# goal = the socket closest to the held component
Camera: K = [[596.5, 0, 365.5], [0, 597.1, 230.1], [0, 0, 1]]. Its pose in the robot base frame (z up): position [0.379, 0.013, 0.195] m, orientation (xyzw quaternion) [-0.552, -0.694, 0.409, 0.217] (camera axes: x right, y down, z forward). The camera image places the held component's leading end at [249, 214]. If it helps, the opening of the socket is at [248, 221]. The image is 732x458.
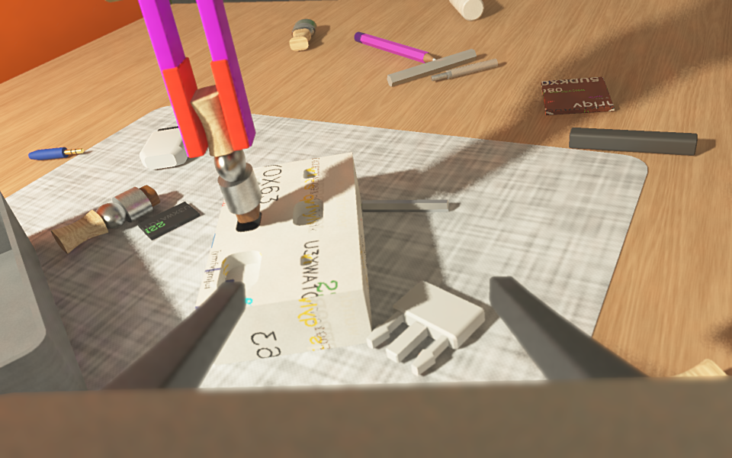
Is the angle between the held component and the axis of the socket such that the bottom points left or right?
Right
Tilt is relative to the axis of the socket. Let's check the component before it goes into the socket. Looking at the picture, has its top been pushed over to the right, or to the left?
Left
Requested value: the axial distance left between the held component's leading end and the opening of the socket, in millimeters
6
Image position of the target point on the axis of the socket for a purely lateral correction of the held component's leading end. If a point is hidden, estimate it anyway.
[245, 211]
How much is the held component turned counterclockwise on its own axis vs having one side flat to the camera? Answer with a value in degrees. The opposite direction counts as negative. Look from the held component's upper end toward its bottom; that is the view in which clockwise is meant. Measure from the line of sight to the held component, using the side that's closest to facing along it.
-15
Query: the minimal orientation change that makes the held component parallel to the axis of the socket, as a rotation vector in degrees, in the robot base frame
[-3, 1, 0]
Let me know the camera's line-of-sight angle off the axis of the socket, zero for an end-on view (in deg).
59
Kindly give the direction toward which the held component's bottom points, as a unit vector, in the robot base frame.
[0.02, 0.06, -1.00]
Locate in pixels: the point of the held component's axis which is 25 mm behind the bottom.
[231, 164]
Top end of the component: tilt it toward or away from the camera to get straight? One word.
toward
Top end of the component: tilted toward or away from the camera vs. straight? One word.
away
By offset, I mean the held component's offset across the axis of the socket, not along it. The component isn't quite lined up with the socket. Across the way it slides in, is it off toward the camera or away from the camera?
toward
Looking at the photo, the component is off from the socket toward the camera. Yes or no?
Yes
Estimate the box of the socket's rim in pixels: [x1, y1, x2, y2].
[237, 211, 260, 231]
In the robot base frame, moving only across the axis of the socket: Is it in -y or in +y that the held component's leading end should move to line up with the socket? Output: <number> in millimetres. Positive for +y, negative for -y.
-3
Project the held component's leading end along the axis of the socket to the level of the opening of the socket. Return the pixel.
[252, 224]
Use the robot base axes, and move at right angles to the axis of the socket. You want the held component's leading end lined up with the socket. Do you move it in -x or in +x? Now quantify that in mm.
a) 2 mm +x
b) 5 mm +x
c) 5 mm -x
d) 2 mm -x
d
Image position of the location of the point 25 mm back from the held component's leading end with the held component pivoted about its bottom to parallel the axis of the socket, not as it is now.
[234, 165]
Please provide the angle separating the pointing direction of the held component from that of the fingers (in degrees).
5
